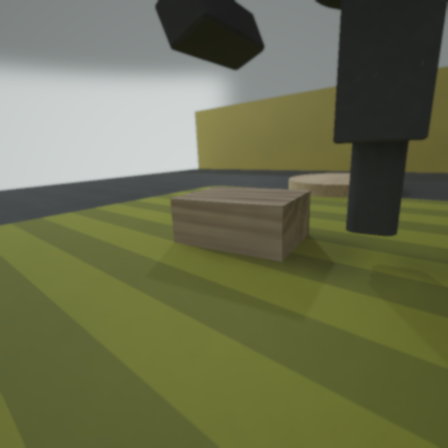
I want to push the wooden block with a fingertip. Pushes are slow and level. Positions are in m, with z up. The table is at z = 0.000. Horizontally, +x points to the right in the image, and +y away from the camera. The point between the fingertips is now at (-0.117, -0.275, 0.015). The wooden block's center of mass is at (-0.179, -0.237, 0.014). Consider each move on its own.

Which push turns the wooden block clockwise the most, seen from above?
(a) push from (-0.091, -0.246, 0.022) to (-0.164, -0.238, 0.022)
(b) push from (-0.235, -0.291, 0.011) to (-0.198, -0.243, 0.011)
(b)
